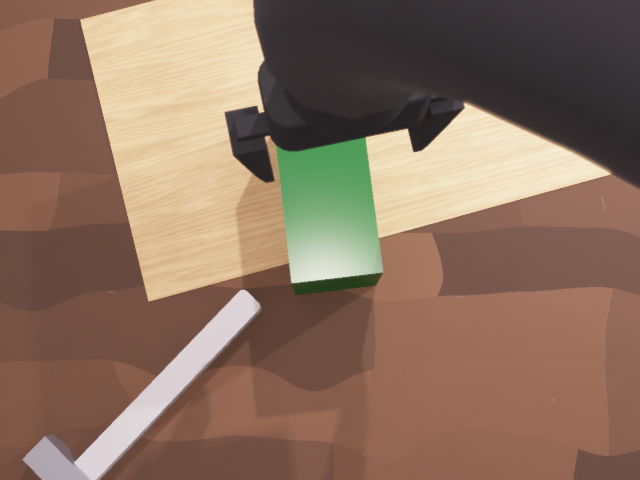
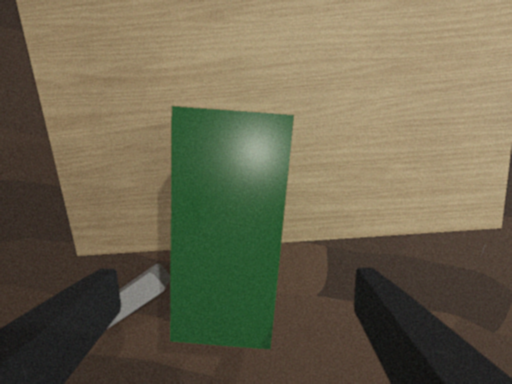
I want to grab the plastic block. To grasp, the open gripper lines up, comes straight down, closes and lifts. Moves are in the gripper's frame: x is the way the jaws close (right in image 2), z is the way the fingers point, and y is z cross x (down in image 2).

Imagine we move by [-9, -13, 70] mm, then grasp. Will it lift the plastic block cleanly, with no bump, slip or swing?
Yes.

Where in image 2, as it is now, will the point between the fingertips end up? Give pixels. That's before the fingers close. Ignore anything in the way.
[231, 202]

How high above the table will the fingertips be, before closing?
51 mm

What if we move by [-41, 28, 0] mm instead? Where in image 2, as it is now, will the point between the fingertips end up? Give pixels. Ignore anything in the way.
[127, 354]

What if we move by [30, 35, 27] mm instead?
[306, 323]

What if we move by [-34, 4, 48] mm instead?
[182, 243]

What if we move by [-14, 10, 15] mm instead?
[205, 289]

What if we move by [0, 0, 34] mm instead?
[242, 247]

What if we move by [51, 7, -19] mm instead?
[411, 348]

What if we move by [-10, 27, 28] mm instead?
[221, 305]

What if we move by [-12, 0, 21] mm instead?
[212, 260]
